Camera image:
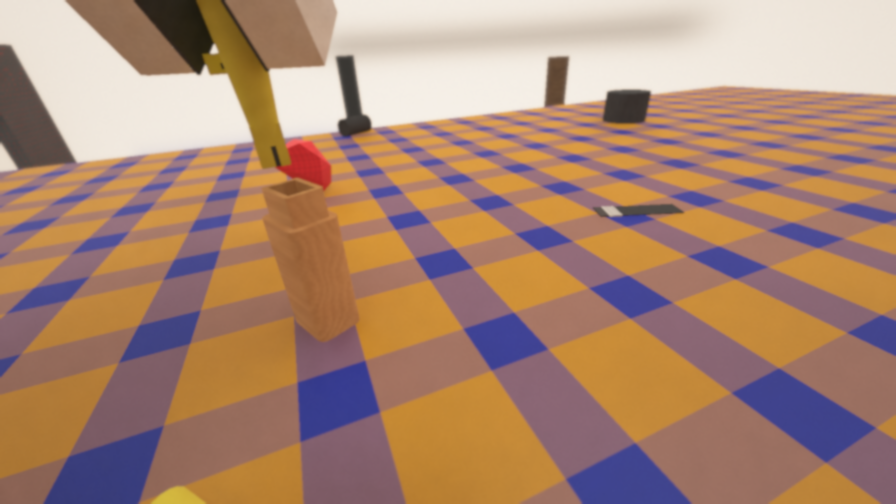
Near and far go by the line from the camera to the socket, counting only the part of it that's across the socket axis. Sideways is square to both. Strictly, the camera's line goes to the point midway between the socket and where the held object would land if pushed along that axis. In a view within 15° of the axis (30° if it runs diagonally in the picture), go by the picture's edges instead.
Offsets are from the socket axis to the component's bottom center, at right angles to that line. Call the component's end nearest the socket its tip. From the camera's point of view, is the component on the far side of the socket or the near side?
The far side
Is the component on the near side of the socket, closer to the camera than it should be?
No
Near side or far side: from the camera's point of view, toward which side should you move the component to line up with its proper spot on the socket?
Near side
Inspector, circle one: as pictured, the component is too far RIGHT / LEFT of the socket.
Left
